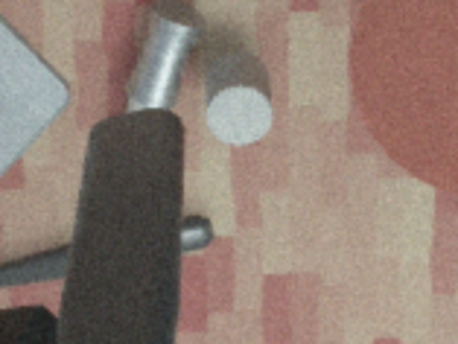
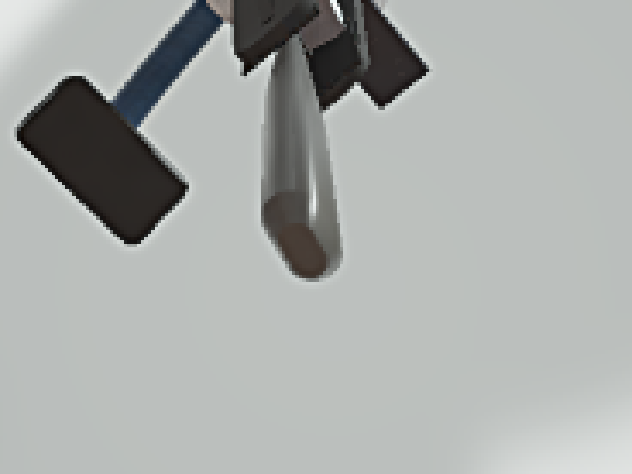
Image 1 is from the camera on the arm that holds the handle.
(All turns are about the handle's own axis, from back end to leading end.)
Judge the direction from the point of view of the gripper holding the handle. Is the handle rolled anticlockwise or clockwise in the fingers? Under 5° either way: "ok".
Anticlockwise
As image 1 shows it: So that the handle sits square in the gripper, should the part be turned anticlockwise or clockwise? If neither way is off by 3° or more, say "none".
Clockwise
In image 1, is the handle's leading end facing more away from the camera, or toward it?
Away
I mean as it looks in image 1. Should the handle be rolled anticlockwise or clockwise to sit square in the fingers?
Clockwise
